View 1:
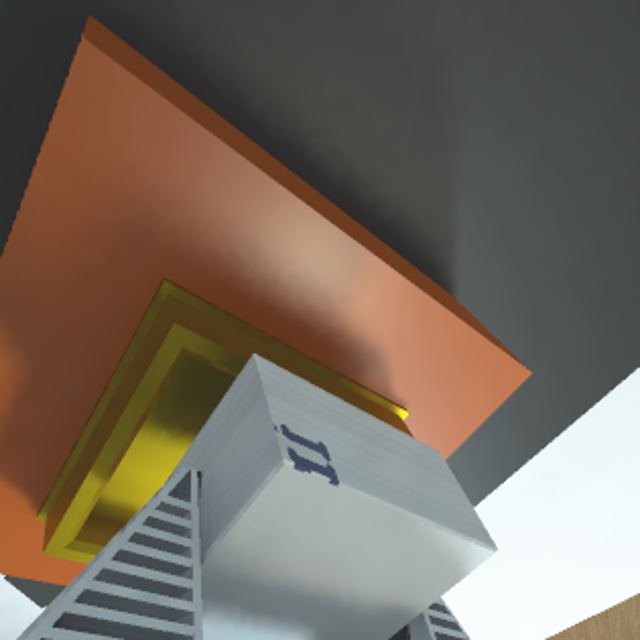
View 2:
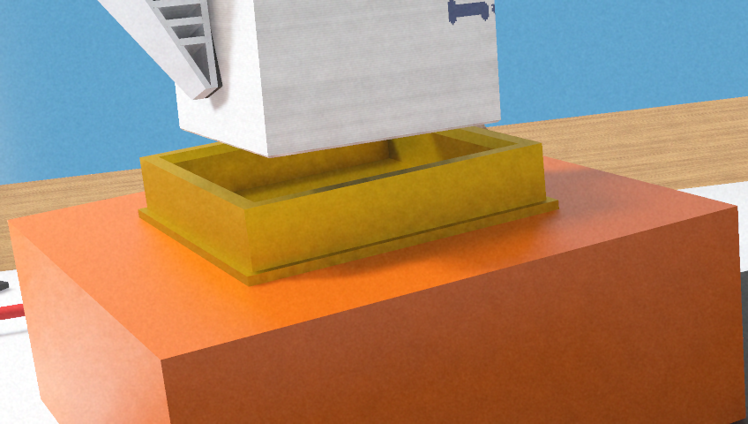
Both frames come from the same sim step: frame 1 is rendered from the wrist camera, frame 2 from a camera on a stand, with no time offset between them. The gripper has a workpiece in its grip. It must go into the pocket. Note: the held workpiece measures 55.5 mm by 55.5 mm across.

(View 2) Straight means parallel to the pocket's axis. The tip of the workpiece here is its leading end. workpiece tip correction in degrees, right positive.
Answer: 2
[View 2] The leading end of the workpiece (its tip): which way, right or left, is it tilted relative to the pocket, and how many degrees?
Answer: Left, 2°
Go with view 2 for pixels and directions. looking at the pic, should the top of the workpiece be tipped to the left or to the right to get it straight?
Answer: left
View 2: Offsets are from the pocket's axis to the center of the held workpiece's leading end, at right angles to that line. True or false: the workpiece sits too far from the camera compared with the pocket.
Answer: False
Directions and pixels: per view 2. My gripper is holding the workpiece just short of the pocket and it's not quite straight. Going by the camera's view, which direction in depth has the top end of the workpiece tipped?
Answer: Away from the camera
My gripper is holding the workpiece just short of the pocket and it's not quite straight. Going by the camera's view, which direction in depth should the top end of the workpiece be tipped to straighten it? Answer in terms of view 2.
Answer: Toward the camera
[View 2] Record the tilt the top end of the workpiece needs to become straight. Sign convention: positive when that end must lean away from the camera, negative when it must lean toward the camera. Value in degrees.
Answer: -2°
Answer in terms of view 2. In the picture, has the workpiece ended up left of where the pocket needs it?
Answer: No
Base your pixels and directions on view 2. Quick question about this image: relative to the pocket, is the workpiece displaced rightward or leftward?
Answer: It's displaced rightward.
